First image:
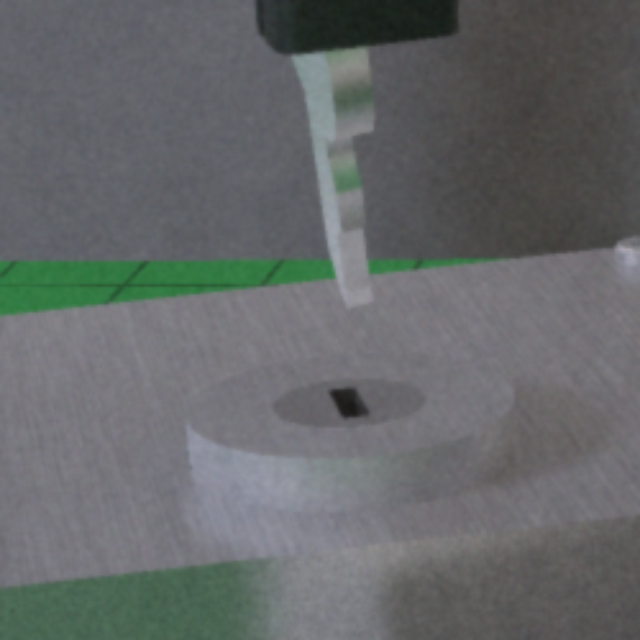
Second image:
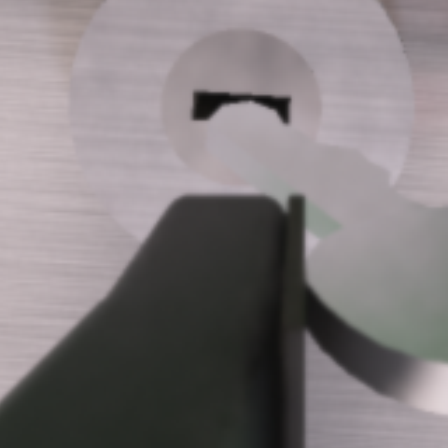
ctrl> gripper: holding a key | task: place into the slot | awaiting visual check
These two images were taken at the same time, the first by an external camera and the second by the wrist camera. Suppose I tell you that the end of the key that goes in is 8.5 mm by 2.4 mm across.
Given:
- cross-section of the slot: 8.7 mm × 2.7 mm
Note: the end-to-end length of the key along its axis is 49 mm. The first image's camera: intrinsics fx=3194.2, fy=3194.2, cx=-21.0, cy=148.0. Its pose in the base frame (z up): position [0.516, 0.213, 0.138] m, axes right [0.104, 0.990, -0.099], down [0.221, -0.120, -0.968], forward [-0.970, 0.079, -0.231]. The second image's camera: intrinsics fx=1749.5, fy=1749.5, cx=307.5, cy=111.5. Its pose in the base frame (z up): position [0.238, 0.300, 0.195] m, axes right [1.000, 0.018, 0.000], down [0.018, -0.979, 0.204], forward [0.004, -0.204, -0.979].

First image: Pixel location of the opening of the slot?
[349, 403]
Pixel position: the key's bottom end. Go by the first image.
[356, 295]
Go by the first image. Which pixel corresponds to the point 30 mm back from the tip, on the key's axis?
[322, 62]
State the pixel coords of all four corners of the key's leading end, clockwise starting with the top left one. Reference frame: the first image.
[340, 290], [364, 283], [372, 301], [347, 308]
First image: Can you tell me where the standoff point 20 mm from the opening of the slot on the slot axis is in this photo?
[333, 199]
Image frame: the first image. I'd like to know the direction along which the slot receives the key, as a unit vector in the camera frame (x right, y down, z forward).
[0.10, 0.97, 0.23]
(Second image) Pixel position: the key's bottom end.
[236, 116]
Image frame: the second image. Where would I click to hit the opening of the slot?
[241, 108]
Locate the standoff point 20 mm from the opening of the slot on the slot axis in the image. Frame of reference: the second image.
[231, 159]
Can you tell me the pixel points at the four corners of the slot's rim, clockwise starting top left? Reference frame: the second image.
[193, 90], [290, 96], [288, 125], [191, 119]
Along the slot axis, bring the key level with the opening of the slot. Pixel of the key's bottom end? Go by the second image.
[241, 92]
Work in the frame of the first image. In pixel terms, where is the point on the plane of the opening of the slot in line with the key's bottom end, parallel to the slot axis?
[363, 401]
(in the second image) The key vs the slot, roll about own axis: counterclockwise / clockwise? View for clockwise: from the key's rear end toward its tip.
Counterclockwise
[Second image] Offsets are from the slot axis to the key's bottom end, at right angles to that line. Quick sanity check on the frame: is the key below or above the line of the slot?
Above
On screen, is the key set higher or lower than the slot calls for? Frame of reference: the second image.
higher
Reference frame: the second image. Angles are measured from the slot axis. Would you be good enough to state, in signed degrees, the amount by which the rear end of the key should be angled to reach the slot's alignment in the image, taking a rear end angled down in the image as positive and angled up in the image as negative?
-9°
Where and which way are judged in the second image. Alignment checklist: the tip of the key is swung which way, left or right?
left
